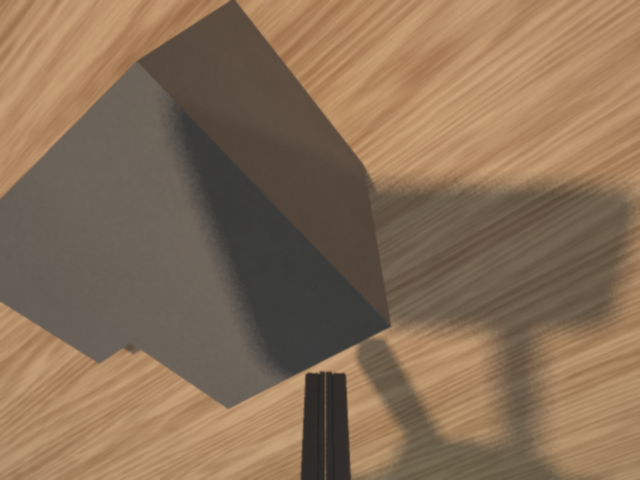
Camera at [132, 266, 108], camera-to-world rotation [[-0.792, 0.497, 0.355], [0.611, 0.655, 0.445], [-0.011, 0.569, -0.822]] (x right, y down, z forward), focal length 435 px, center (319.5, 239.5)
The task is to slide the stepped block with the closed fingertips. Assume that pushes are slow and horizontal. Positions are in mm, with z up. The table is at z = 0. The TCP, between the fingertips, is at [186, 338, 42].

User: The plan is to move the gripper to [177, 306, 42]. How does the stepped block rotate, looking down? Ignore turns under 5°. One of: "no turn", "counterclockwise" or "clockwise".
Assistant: counterclockwise

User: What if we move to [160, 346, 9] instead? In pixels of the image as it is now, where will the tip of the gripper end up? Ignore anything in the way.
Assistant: [414, 272]
